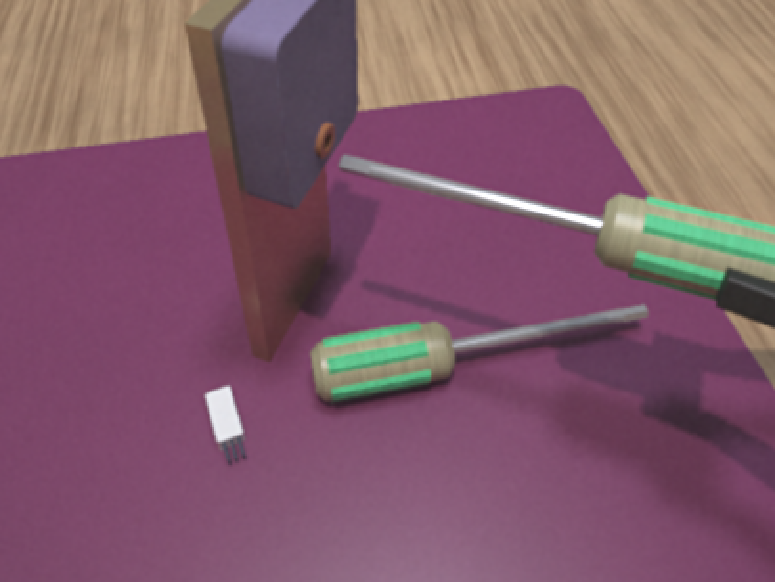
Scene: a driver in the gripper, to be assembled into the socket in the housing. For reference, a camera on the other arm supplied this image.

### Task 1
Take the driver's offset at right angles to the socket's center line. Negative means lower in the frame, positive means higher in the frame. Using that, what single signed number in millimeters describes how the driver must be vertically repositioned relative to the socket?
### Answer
+5.1 mm
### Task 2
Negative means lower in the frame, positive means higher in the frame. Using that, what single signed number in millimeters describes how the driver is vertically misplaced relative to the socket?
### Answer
-5.1 mm
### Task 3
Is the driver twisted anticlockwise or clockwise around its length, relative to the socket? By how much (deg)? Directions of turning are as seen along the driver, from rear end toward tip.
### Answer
Hard to tell from this view: somewhere between 32.0° clockwise and 21.0° anticlockwise. I'd look again from closer, or from another side.
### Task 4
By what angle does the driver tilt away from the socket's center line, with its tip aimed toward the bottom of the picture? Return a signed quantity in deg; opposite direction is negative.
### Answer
1.8
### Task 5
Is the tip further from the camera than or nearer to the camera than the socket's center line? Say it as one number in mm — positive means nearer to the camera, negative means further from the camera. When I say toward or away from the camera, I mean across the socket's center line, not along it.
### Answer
-3.0
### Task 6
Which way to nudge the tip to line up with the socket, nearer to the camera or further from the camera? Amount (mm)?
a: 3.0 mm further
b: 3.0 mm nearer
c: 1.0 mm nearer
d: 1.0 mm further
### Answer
b
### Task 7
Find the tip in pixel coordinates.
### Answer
[341, 162]
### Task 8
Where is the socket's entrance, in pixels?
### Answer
[328, 141]
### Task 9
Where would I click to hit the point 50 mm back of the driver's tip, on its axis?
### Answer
[502, 202]
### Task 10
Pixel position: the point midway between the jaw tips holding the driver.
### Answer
[720, 258]
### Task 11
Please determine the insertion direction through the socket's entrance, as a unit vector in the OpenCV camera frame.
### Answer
[-0.93, -0.25, 0.27]
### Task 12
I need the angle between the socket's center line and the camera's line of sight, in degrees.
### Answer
70.7°
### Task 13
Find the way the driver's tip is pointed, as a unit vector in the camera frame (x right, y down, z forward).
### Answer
[-0.94, -0.22, 0.27]
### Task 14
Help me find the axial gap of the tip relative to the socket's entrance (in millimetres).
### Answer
4.9 mm
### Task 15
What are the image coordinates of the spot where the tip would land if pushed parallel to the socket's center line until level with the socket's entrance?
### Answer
[326, 158]
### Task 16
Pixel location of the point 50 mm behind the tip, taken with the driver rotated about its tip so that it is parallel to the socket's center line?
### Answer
[500, 208]
